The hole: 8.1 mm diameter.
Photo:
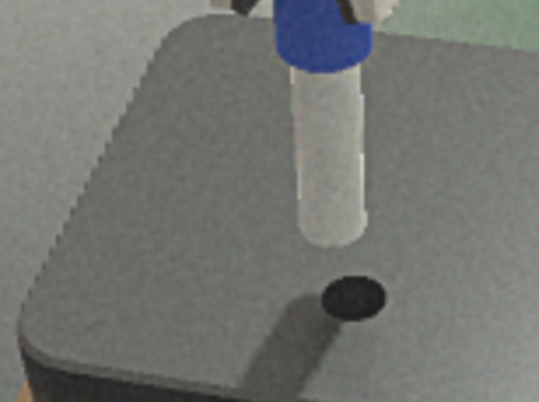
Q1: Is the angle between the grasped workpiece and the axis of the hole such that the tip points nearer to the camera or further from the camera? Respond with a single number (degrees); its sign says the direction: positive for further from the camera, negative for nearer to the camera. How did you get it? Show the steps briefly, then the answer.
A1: If it were straight, the grasped workpiece would be seen about 47° from end-on
It's seen about 47° from end-on
Its back end leans 47 - 47 = 0°
=> 0
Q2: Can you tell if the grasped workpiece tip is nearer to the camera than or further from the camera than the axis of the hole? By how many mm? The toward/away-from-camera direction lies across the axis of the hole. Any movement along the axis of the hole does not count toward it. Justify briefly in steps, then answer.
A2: Tip at (333, 231), hole at (353, 298)
Gap along the axis ≈ 8.1 mm
Pushed straight in, it lands at (336, 279)
Its miss has a component of 19.8 px further from the camera
Scale that way ≈ 5.7 px/mm
Offset = 19.8 / 5.7 = 3.5 mm
=> 3.5 mm further
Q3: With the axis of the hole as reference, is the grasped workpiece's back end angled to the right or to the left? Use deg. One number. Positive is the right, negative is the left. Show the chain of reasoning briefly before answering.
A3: Tip at (333, 231)
30 mm back along its center line: (323, 30)
If it were straight, that would be at (318, 30)
The difference has a component of 5.6 px to the right
At about 9.13 px/mm, that's 5.6 / 9.13 = 0.6 mm
Its back end leans asin(0.6 / 30) = 1° that way, so its tip points to the left
=> 1
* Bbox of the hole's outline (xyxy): [321, 275, 386, 321]
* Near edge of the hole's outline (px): (355, 321)
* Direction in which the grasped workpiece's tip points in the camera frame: [0.01, 0.70, 0.72]
